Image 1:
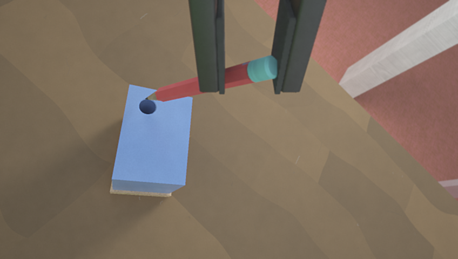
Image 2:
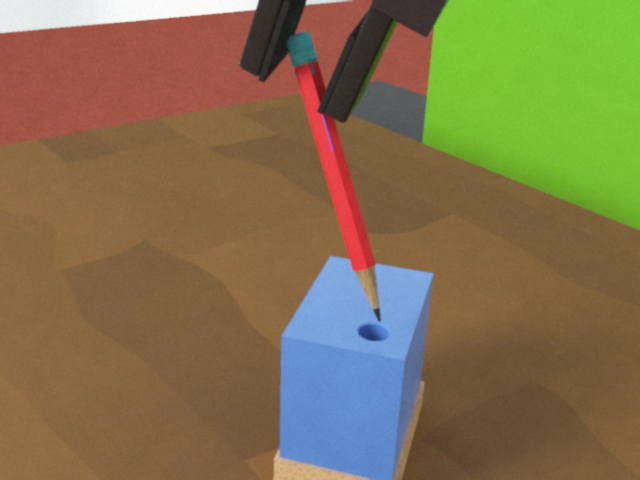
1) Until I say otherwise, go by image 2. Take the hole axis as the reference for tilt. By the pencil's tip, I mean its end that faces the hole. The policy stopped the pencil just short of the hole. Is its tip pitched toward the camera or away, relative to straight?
Its tip is pitched toward the camera.

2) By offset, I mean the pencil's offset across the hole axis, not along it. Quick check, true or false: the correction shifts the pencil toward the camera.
False

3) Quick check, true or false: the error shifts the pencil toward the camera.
True

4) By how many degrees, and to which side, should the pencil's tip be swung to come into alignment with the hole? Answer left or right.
20.3 degrees, left

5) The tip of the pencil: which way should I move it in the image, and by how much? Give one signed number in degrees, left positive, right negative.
20.3°

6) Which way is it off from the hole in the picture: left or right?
Right
